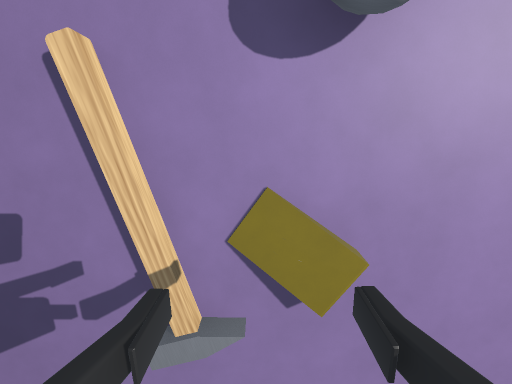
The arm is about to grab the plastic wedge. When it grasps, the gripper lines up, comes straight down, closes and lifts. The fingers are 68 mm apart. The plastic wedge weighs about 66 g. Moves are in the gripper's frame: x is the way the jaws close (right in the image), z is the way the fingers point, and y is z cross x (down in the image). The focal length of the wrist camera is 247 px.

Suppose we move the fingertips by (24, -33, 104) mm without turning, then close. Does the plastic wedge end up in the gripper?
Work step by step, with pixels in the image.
Open fingertips: (245, 171) and (336, 170)
Their height above the table: 6 mm
Way in: clear.
Between the pads: nothing. They close 15 mm to the side of it.
Answer: No

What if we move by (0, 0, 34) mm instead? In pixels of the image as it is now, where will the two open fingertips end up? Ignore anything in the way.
(193, 258) and (328, 256)

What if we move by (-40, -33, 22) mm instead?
(88, 204) and (246, 201)

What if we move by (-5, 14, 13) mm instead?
(172, 311) and (328, 309)
